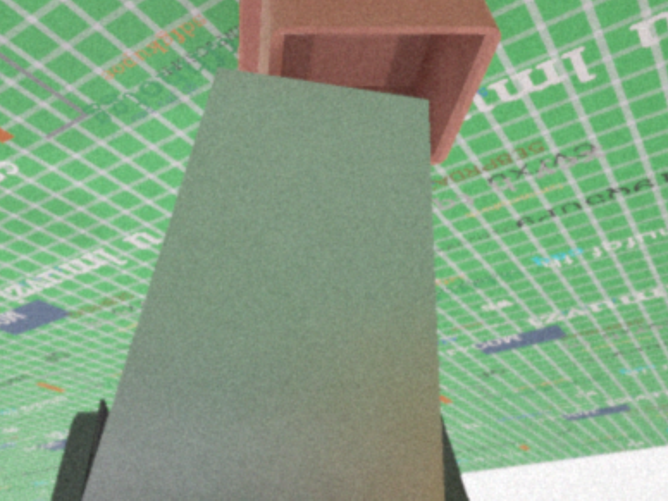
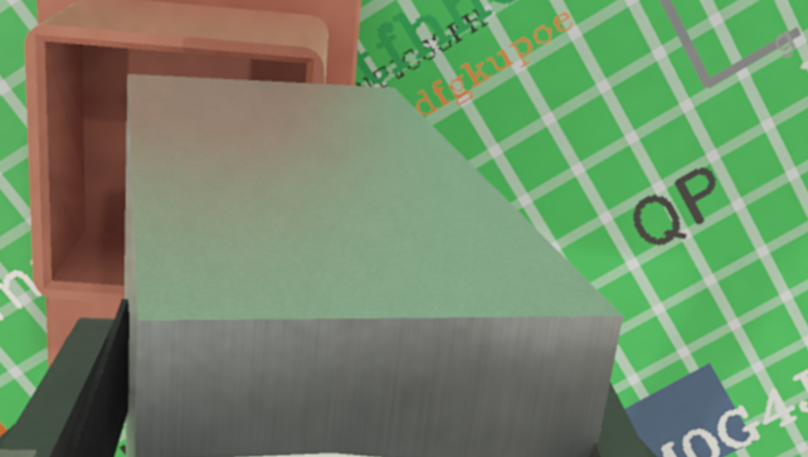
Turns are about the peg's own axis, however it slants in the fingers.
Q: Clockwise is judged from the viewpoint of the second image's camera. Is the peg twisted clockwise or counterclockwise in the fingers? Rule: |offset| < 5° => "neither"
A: neither
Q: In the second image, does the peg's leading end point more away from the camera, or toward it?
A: away
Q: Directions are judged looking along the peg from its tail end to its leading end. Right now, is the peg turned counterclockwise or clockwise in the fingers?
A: clockwise
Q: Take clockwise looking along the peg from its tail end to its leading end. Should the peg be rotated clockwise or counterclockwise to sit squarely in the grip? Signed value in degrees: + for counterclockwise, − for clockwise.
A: +3.1
